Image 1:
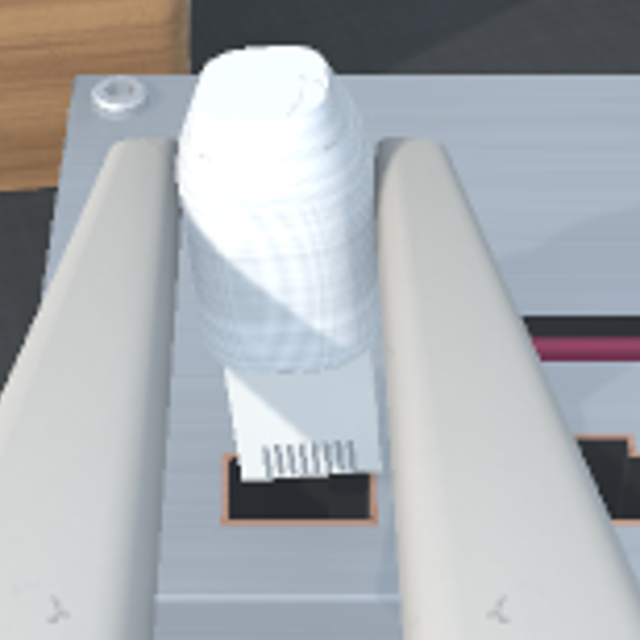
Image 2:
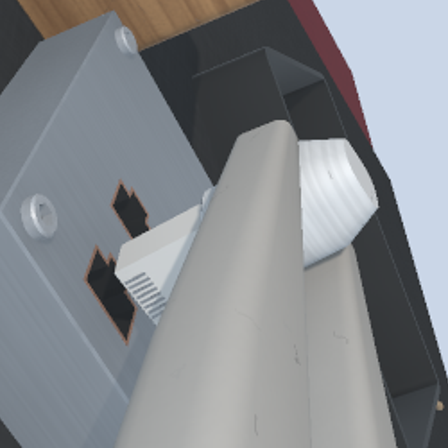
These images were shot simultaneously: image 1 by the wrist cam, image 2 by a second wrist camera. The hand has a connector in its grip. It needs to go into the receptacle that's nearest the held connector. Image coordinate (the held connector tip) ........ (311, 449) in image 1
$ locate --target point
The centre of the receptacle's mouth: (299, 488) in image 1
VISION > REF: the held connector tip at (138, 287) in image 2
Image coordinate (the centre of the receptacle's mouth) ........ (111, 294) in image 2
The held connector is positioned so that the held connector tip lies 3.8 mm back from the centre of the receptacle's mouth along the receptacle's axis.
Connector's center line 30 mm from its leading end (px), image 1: (273, 164)
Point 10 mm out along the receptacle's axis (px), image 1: (299, 405)
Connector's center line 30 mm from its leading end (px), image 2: (314, 196)
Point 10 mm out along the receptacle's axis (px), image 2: (171, 272)
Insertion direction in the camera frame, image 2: [-0.91, 0.38, 0.16]
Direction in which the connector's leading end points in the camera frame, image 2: [-0.86, 0.48, 0.16]
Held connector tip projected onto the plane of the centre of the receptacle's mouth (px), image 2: (116, 295)
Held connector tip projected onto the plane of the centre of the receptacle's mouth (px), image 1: (311, 480)
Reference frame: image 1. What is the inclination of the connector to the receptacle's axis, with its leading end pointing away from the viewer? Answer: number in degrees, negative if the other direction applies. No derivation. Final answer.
-2.2
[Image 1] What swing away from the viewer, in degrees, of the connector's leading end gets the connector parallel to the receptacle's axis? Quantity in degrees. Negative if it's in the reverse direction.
2.2
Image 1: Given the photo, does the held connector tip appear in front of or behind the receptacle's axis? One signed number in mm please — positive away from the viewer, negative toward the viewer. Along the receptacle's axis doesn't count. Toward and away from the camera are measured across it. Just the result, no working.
0.9
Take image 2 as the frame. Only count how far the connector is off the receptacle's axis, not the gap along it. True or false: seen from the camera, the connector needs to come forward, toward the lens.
True
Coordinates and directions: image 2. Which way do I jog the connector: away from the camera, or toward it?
toward
